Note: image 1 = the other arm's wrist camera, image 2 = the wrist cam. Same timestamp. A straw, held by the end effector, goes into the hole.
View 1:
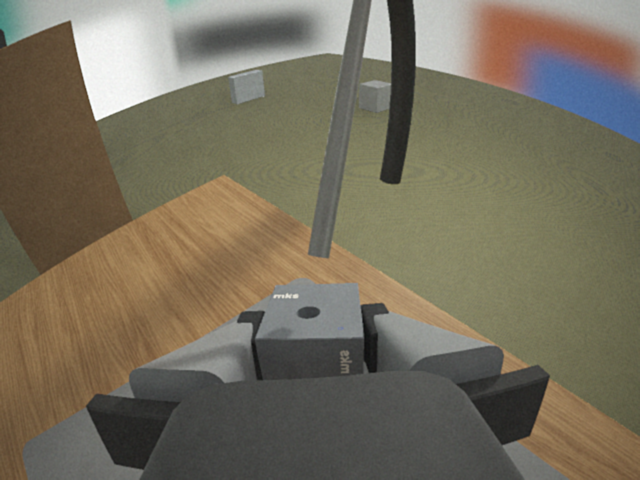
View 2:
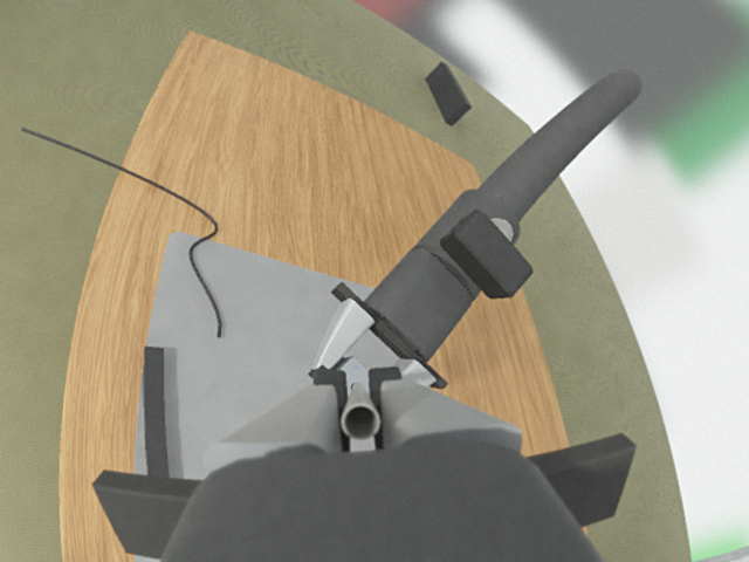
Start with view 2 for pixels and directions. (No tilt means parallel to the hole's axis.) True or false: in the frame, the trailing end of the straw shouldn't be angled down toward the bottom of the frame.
True

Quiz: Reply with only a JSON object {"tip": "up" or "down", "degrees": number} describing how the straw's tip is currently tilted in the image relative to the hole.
{"tip": "up", "degrees": 2.2}

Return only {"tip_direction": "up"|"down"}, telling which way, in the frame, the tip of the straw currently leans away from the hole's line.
{"tip_direction": "up"}

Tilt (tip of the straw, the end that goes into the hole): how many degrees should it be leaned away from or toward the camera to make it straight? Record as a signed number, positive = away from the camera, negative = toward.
-20.8°

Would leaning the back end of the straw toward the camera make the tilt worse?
Yes

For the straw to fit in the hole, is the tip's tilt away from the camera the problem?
Yes

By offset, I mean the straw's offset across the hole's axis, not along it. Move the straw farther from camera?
Yes

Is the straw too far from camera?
No
